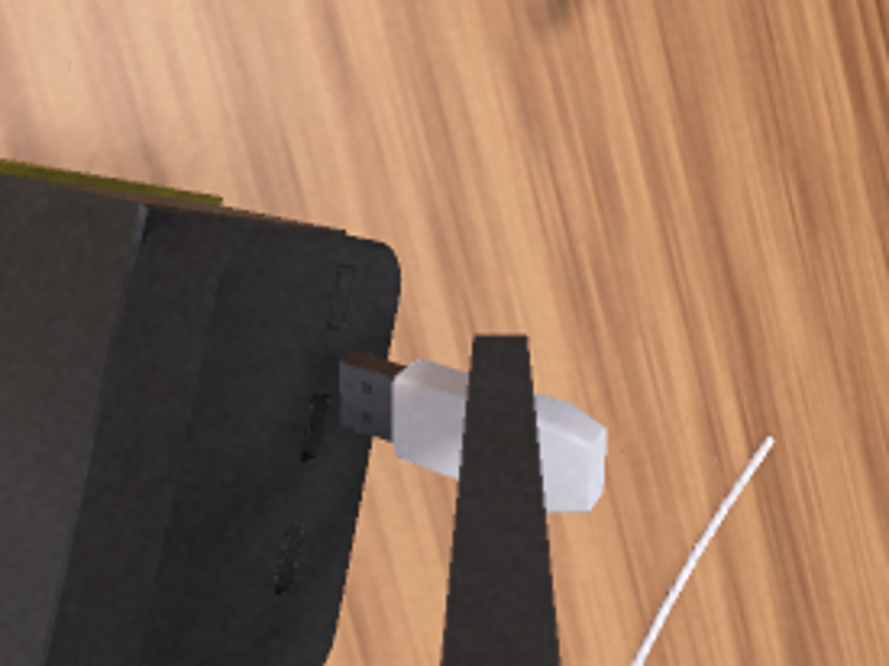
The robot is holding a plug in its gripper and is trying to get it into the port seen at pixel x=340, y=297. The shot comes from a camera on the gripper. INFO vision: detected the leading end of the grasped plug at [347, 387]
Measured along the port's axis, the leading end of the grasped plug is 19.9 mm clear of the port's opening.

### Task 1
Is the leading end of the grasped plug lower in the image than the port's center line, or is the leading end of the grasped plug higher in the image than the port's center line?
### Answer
lower
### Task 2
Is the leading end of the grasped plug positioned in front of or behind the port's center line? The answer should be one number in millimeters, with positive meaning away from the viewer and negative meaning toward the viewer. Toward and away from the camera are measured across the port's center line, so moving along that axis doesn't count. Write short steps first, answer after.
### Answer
Tip at [347, 387], port at [340, 297]
Gap along the axis ≈ 19.9 mm
Pushed straight in, it lands at [257, 360]
Its miss has a component of 60.5 px toward the viewer
Scale that way ≈ 3.19 px/mm
Offset = 60.5 / 3.19 = 19.0 mm
Answer: -19.0
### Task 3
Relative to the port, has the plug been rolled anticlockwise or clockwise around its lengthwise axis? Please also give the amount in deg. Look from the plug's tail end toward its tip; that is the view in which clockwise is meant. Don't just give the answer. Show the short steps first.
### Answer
Across its tip, its midline runs from [346, 355] to [348, 419]
Matched to the port, that would run from [355, 351] to [339, 423]
So it's rolled about 22° anticlockwise
Answer: anticlockwise, 22 deg
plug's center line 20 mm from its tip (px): [448, 420]
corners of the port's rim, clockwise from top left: [339, 265], [354, 266], [342, 328], [326, 329]
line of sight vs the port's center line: 55 deg
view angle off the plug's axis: 57 deg
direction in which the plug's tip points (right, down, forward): [-0.88, -0.14, 0.46]
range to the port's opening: 19.1 cm
